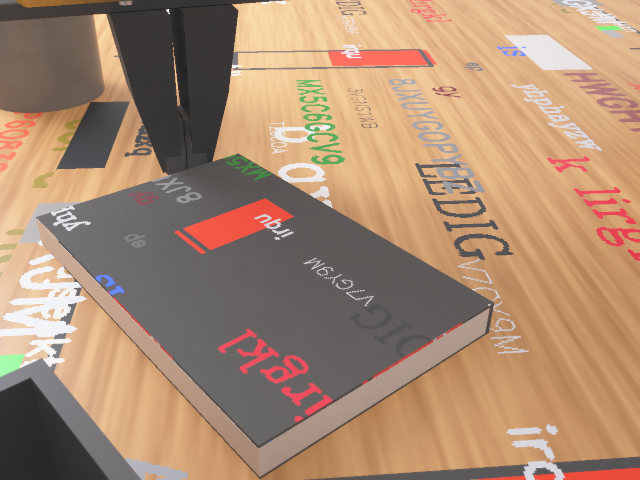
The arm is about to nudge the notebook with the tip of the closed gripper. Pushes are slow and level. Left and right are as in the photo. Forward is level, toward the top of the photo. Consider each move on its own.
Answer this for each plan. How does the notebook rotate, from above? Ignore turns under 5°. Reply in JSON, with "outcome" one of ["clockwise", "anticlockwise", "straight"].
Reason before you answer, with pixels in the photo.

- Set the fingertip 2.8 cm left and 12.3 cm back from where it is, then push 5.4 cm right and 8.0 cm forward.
Center of mass: [246, 270]
Path: [7, 358] to [234, 216]
Looking along the push, its line passes 2.7 cm left of the center of mass.
Pushing on the left turns it clockwise.
Answer: {"outcome": "clockwise"}

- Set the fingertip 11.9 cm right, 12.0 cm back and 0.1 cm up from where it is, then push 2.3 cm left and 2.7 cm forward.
Center of mass: [246, 270]
Path: [540, 354] to [442, 295]
Looking along the push, its line passes 4.0 cm right of the center of mass.
Pushing on the right turns it counterclockwise.
Answer: {"outcome": "anticlockwise"}

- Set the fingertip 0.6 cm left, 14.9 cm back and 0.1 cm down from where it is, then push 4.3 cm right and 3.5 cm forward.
Center of mass: [246, 270]
Path: [58, 434] to [248, 342]
Looking along the push, its line passes 2.9 cm right of the center of mass.
Pushing on the right turns it counterclockwise.
Answer: {"outcome": "anticlockwise"}

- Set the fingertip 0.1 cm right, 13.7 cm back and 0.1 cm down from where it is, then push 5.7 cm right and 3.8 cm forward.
Center of mass: [246, 270]
Path: [99, 397] to [320, 308]
Looking along the push, its line passes 2.9 cm right of the center of mass.
Pushing on the right turns it counterclockwise.
Answer: {"outcome": "anticlockwise"}

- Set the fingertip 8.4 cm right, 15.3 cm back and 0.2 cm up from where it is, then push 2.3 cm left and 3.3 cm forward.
Center of mass: [246, 270]
Path: [432, 443] to [334, 351]
The line of the push goes through the center of mass.
That leaves almost no lever to turn it.
Answer: {"outcome": "straight"}
